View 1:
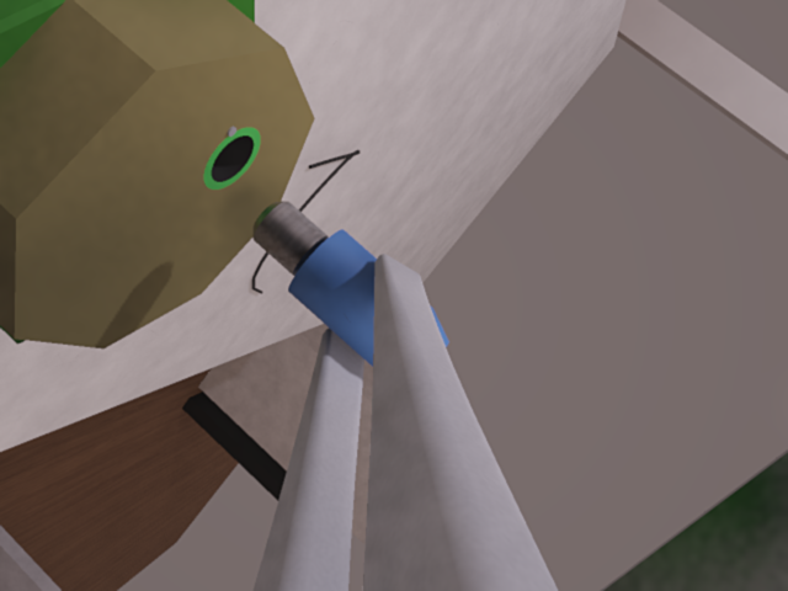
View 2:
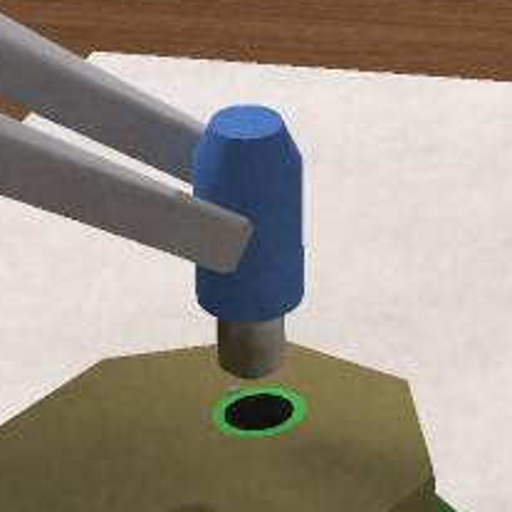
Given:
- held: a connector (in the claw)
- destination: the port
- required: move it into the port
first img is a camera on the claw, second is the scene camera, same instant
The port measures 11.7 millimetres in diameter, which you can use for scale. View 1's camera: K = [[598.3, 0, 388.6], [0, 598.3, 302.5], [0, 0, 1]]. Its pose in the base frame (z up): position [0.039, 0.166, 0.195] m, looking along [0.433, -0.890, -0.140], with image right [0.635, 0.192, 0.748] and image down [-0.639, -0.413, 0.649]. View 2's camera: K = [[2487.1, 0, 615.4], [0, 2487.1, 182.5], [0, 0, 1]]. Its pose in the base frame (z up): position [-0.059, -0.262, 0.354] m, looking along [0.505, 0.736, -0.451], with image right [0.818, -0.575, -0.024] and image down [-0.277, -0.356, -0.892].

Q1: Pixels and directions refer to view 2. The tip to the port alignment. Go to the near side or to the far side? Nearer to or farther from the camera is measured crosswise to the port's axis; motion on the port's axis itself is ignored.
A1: Far side
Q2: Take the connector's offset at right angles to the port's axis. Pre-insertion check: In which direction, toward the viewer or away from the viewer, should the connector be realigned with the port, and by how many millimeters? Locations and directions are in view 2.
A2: Away from the viewer, 5.4 mm
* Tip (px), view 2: (251, 366)
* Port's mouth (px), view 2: (258, 412)
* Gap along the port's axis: 12.1 mm
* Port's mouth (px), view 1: (232, 159)
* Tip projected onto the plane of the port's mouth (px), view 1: (224, 179)
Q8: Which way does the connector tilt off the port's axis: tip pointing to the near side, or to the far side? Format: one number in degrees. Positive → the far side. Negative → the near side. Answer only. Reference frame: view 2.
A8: 4
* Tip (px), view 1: (266, 216)
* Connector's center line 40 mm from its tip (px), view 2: (247, 151)
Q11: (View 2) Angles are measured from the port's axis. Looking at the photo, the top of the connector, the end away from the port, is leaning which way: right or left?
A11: right
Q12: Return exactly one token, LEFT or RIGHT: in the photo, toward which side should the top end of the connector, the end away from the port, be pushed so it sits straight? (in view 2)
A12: LEFT
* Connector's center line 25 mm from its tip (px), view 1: (356, 296)
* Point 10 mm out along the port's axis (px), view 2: (253, 360)
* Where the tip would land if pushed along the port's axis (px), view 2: (258, 429)
